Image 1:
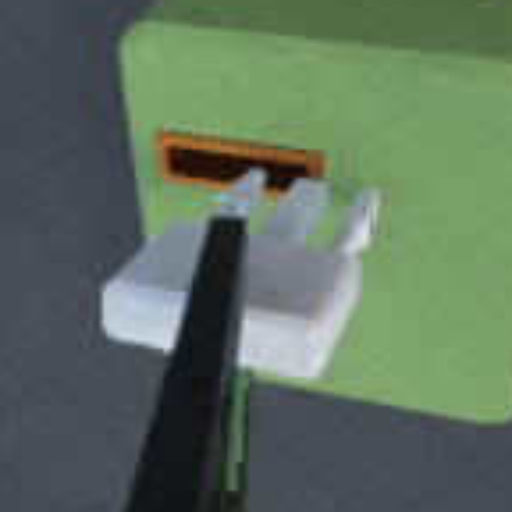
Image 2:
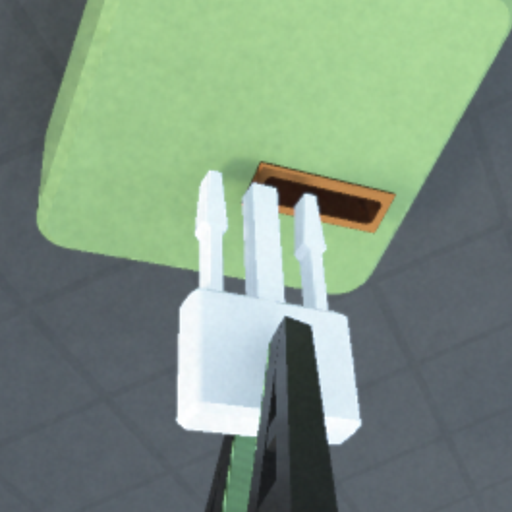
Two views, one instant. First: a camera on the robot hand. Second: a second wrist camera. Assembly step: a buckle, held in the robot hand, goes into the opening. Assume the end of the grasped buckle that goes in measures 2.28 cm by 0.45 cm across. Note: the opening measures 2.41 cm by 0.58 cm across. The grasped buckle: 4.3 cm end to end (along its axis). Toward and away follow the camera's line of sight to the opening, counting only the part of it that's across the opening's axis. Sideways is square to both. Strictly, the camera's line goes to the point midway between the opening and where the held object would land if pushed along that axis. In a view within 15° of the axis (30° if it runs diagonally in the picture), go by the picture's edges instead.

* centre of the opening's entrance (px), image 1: (237, 169)
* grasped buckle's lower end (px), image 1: (312, 193)
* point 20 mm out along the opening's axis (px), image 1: (189, 252)
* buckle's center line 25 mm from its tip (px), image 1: (259, 263)
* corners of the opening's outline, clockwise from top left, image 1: (165, 144), (309, 165), (310, 195), (168, 174)
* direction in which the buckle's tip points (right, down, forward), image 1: [0.26, -0.20, 0.95]
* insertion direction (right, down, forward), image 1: [0.26, -0.45, 0.86]
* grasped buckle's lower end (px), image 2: (259, 191)
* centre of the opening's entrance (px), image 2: (321, 201)
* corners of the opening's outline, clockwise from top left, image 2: (267, 175), (383, 202), (370, 225), (255, 200)
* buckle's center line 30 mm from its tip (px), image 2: (267, 344)
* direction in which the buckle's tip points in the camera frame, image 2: [-0.12, -0.74, 0.66]
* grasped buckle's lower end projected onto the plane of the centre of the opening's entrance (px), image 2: (257, 184)
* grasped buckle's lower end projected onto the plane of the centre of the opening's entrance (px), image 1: (316, 184)

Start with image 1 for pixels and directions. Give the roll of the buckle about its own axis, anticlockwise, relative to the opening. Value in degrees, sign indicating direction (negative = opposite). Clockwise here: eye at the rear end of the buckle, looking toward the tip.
-1

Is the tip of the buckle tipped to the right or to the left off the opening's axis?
right

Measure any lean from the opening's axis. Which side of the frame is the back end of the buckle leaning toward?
Left

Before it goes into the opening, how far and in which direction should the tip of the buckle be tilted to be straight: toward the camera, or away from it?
14° toward the camera

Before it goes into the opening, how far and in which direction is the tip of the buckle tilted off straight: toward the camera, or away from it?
14° away from the camera

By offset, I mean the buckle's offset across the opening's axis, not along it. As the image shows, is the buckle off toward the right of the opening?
Yes

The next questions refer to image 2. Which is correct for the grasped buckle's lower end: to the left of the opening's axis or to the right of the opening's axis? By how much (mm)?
left, 10.3 mm

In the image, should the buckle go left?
No

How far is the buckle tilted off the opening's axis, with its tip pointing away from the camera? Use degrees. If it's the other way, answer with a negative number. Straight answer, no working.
-13

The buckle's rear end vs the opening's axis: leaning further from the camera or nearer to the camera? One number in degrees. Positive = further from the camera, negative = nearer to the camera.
13
